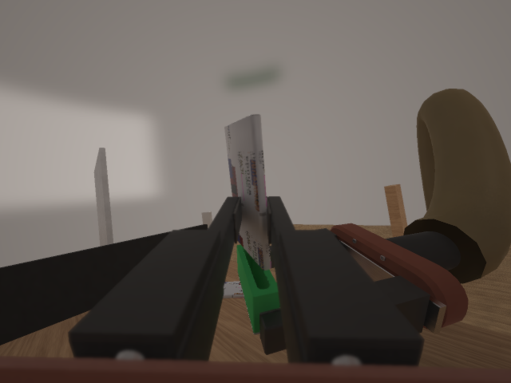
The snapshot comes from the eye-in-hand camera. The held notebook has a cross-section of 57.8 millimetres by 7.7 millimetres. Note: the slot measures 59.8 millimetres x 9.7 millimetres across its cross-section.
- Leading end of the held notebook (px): [251, 251]
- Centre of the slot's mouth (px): [254, 263]
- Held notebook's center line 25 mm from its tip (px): [249, 226]
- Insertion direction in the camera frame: [0.02, 0.98, 0.21]
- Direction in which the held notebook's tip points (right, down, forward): [0.09, 0.97, 0.23]
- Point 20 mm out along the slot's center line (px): [253, 242]
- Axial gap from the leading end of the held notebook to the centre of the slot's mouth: 7 mm
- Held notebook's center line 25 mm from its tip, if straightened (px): [251, 226]
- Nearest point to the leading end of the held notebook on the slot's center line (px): [254, 256]
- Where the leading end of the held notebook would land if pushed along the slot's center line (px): [252, 258]
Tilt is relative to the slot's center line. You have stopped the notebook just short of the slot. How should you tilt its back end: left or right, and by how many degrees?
Right, 3.8°
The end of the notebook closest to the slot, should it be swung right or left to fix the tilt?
It should be swung left.
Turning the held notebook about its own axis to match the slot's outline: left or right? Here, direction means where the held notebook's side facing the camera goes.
Left
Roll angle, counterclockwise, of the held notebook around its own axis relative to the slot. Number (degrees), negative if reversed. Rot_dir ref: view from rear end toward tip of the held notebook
12.4
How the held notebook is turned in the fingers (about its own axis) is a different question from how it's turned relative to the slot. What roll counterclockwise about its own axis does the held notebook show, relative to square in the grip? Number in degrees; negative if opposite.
28.1
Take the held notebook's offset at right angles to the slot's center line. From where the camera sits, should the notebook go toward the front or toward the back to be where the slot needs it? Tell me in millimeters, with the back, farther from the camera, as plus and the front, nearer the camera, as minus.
-8 mm
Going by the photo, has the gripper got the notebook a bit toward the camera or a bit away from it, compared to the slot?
A bit away from the camera, 8 mm.
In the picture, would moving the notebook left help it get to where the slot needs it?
No
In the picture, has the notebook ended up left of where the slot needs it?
Yes
